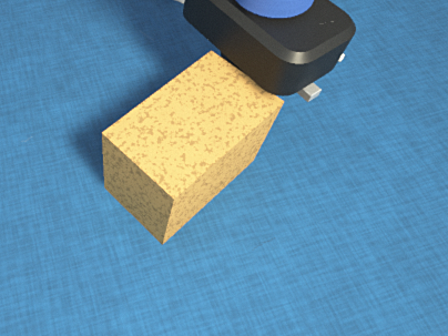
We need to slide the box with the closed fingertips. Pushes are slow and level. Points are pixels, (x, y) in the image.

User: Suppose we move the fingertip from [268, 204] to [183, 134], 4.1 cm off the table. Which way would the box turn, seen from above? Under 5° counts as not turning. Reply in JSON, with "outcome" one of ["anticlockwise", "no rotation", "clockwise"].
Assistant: {"outcome": "no rotation"}
